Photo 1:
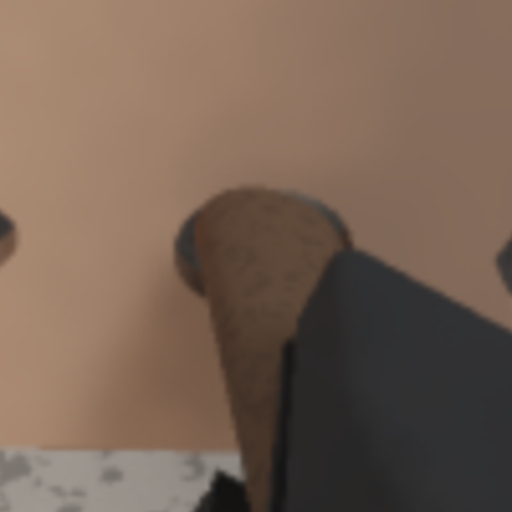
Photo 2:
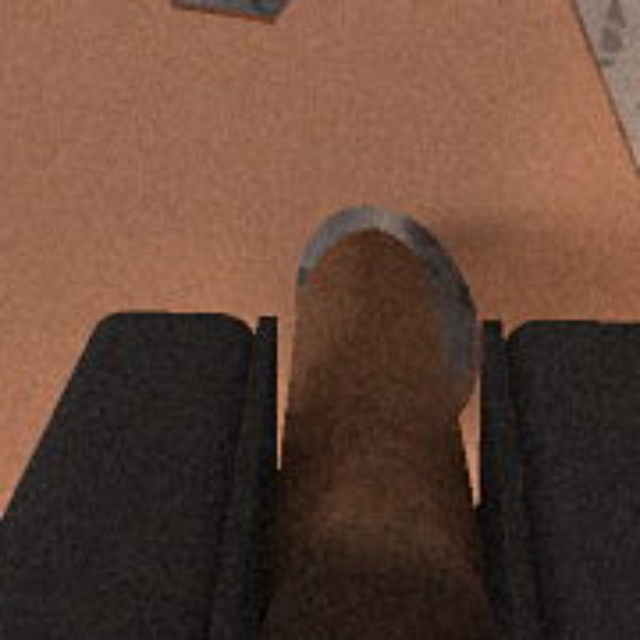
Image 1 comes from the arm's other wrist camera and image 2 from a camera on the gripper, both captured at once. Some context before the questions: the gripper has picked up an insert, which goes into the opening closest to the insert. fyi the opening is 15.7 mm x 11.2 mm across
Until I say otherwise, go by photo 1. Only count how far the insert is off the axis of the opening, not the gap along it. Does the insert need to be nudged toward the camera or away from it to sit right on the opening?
Away from it

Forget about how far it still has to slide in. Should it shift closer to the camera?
No

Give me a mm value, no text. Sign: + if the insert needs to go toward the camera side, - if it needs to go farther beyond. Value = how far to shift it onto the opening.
-1.3

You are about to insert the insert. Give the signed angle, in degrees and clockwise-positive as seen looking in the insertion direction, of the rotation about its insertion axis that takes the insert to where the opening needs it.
-22°
